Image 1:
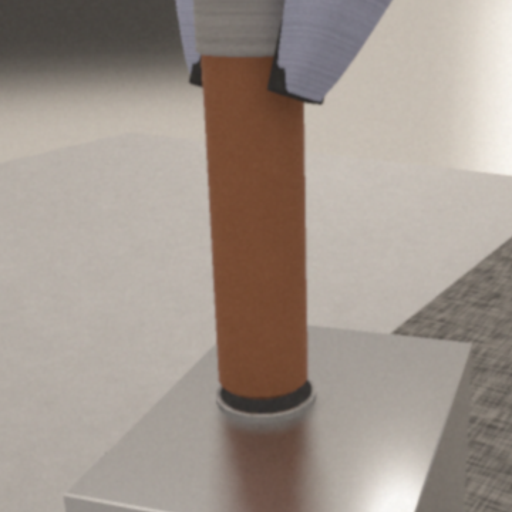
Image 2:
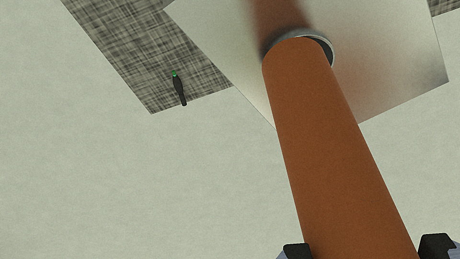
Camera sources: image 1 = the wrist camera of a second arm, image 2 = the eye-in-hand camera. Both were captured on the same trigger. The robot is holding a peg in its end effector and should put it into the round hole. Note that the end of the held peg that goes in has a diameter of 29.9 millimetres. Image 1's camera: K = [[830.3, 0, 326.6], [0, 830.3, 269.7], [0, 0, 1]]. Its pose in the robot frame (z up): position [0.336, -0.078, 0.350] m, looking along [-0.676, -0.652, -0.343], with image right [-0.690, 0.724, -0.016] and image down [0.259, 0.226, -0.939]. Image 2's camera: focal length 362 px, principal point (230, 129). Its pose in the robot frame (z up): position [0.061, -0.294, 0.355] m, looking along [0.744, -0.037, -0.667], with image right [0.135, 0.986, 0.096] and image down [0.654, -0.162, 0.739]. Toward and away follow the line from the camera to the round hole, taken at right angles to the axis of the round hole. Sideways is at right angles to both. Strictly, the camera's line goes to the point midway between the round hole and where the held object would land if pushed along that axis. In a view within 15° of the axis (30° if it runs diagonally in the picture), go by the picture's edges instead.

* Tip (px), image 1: (263, 381)
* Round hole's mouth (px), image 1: (266, 390)
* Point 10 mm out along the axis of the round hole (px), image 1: (265, 362)
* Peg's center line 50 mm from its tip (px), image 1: (258, 238)
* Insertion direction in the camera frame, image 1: [0.02, 0.94, 0.34]
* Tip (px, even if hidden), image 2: (292, 61)
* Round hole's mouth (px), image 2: (301, 64)
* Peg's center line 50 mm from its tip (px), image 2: (320, 141)
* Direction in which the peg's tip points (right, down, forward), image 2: [-0.10, -0.73, 0.68]
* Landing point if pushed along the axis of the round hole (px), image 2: (291, 61)
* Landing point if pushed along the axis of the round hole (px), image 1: (263, 382)
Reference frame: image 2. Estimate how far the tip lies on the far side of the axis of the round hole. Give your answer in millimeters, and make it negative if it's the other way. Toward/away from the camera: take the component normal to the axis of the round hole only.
-4
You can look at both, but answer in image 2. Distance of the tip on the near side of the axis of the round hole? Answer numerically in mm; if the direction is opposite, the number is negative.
4
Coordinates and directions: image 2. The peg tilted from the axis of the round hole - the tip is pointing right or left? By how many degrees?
Left, 0.3°
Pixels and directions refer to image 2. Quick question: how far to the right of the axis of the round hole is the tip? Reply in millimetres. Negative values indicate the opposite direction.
-4
